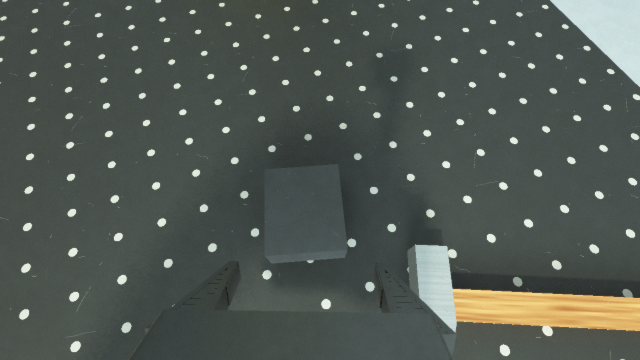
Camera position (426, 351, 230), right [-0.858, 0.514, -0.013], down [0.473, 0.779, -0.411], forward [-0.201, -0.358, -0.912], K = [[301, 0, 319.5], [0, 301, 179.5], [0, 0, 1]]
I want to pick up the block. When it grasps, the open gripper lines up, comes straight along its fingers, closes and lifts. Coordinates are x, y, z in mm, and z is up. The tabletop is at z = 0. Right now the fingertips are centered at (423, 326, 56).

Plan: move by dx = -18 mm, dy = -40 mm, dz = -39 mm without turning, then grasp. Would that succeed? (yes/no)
yes

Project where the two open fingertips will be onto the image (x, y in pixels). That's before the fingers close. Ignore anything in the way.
(253, 216) and (355, 217)

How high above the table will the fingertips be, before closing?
17 mm

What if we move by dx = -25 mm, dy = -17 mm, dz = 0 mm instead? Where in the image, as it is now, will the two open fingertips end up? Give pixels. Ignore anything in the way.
(266, 222) and (392, 223)

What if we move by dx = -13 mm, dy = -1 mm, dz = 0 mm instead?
(259, 255) and (391, 257)

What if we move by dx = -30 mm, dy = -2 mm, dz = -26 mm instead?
(290, 248) and (404, 250)

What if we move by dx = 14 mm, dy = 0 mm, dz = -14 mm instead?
(223, 286) and (350, 288)

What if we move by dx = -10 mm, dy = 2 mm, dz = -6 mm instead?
(259, 266) and (389, 268)

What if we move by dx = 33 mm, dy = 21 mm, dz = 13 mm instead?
(187, 341) and (346, 344)

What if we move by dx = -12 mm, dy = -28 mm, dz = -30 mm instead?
(249, 230) and (358, 231)
